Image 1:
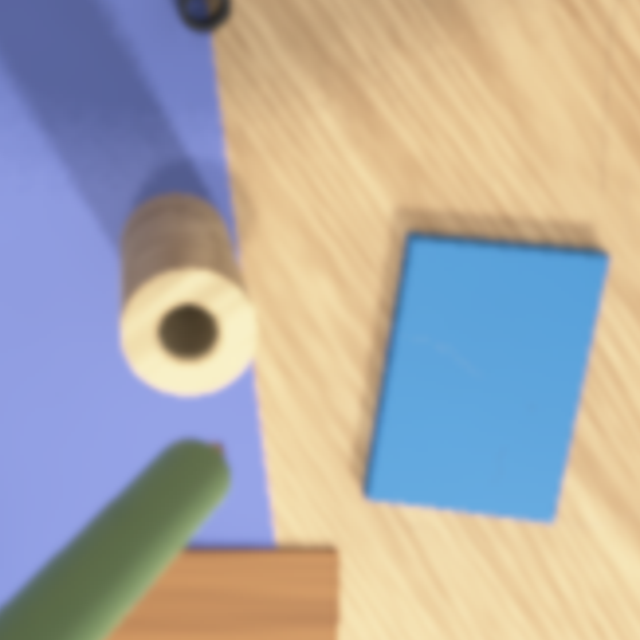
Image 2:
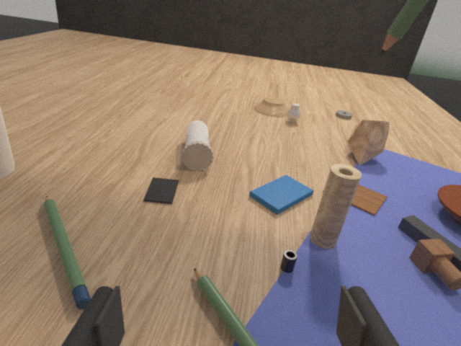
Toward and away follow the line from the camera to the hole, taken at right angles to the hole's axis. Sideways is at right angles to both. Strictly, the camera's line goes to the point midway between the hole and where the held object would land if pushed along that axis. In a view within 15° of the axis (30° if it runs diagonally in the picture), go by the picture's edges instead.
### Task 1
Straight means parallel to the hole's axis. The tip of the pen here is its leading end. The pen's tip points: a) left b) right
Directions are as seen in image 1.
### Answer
b

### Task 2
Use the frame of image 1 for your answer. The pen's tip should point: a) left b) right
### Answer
a

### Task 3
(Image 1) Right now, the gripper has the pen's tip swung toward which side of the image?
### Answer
Right

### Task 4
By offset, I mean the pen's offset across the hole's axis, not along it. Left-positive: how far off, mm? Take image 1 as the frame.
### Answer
-2 mm

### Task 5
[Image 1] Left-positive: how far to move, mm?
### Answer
2 mm

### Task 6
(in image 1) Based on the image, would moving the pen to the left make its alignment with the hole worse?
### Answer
No

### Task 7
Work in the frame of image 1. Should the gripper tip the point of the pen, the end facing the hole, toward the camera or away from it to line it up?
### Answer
Toward the camera

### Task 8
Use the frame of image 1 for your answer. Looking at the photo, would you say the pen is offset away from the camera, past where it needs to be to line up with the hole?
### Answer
No
